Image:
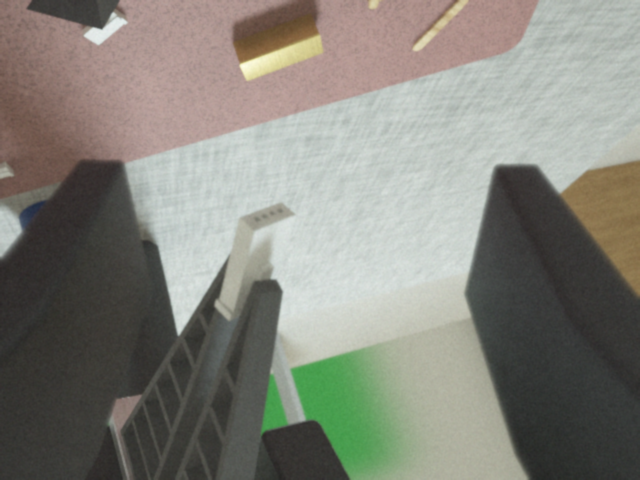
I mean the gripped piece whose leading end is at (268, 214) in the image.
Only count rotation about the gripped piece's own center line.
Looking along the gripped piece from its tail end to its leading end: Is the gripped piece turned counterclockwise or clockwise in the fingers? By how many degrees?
19° clockwise
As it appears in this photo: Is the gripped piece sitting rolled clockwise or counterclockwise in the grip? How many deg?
19° counterclockwise
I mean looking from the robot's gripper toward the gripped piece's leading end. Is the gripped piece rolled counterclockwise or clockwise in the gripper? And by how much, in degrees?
19° clockwise
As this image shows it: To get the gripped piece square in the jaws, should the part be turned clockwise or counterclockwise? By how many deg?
19° clockwise
